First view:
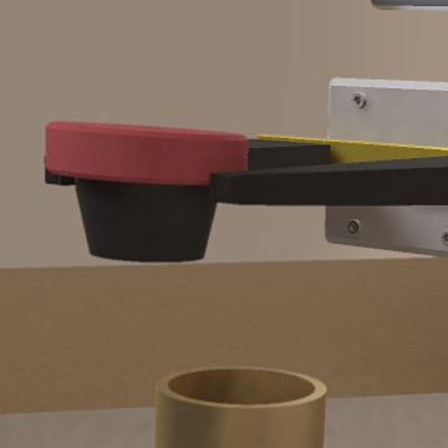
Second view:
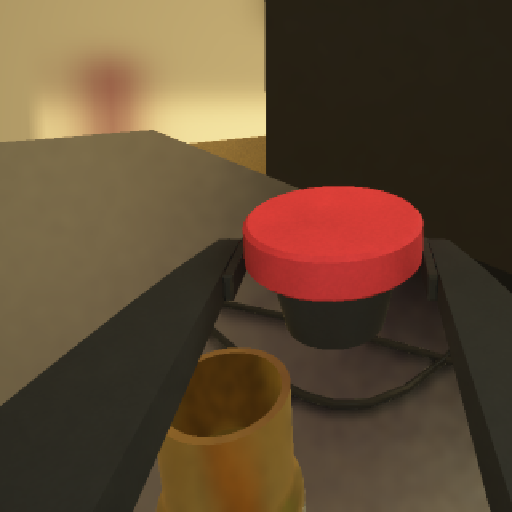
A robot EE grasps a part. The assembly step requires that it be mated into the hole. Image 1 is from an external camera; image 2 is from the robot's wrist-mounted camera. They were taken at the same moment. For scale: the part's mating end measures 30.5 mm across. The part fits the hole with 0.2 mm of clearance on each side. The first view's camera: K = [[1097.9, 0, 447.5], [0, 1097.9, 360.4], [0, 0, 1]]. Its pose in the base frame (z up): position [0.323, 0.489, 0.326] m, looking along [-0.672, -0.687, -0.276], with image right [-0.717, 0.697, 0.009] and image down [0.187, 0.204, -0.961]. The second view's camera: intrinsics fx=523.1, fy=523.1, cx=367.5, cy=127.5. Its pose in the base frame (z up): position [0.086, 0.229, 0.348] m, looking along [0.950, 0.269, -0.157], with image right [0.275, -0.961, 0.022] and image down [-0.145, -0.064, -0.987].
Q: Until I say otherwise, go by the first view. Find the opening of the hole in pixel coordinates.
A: (242, 385)
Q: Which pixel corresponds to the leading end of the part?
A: (147, 254)
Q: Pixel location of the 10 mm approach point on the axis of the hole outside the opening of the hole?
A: (243, 339)
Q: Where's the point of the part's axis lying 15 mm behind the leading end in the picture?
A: (148, 187)
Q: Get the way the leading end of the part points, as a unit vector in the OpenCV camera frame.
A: [-0.07, 0.97, 0.22]
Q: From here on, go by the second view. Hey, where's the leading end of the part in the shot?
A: (335, 317)
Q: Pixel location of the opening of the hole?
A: (223, 390)
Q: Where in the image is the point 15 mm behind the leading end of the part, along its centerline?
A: (334, 263)
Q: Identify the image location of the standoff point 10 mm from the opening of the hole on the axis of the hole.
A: (221, 358)
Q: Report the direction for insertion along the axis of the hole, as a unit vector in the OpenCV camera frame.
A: [0.00, 0.97, 0.24]
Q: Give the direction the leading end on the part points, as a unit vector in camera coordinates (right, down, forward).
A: [0.00, 0.97, 0.24]
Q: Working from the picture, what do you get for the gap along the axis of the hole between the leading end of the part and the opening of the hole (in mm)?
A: 24.0
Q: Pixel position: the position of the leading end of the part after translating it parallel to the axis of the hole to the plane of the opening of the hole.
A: (337, 398)
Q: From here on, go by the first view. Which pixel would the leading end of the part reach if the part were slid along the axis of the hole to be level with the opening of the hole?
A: (146, 359)
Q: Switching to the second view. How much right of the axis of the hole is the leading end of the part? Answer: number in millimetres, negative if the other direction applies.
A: +29.5
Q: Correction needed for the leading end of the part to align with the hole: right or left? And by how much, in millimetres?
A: 29.5 mm left
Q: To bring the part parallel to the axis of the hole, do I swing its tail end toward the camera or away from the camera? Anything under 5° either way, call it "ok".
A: ok
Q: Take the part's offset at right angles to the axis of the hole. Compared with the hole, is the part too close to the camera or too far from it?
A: Too close
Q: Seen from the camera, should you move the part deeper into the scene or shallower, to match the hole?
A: Deeper
